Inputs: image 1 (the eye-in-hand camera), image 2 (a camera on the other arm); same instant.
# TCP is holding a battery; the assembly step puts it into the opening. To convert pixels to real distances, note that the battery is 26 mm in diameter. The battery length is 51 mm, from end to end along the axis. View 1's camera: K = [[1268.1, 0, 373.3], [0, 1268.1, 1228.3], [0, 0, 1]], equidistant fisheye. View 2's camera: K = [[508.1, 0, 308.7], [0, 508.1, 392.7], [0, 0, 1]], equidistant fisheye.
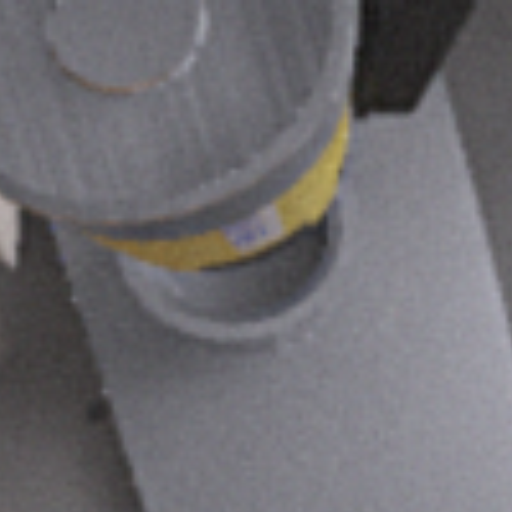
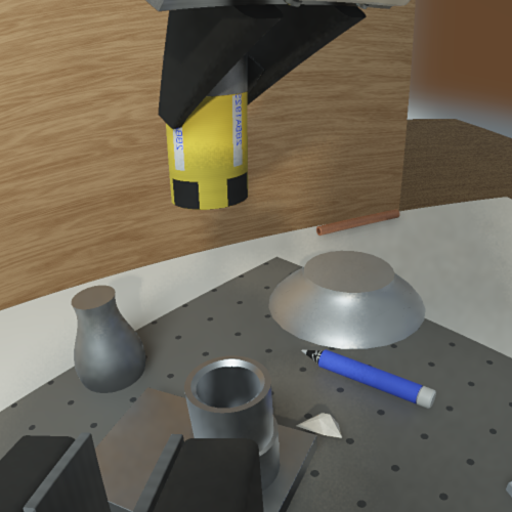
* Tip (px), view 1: (205, 148)
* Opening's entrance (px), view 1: (237, 229)
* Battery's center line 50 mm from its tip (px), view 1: (128, 28)
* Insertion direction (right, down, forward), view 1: [-0.07, -0.63, 0.77]
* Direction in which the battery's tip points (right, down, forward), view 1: [-0.03, -0.63, 0.77]
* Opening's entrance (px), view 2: (227, 382)
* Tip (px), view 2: (210, 198)
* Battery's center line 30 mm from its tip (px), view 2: (206, 111)
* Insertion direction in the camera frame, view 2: [-0.01, 0.75, 0.67]
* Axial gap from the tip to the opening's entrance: 81.4 mm
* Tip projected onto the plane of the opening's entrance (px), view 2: (228, 381)
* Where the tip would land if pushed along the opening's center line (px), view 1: (233, 228)

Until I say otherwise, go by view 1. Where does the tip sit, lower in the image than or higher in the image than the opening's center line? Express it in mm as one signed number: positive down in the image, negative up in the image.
-0.2

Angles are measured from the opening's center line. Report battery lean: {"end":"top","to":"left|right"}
{"end":"top","to":"left"}

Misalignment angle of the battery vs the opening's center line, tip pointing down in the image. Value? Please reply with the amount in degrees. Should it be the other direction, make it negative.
0

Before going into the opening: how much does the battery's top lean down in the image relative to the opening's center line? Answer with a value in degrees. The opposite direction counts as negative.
0
